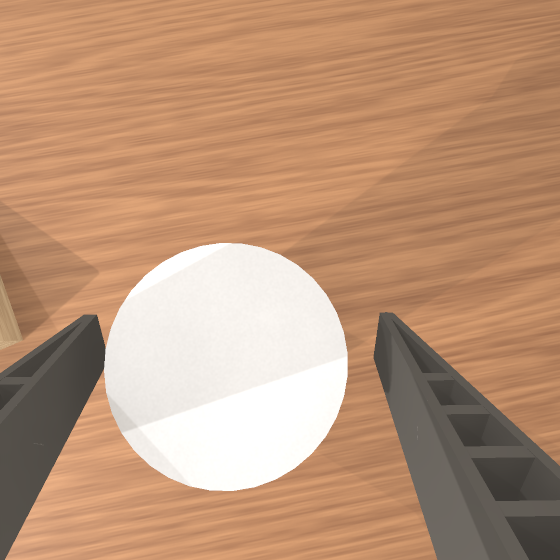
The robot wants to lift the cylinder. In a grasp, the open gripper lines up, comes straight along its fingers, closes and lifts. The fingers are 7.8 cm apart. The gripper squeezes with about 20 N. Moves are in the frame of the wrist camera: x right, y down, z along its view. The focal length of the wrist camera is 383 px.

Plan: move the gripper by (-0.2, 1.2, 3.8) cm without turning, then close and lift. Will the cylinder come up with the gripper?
Yes.

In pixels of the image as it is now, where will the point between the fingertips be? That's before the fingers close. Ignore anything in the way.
(244, 352)

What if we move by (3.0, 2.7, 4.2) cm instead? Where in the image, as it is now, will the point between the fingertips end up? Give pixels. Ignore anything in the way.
(327, 390)

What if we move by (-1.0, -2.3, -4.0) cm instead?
(163, 240)
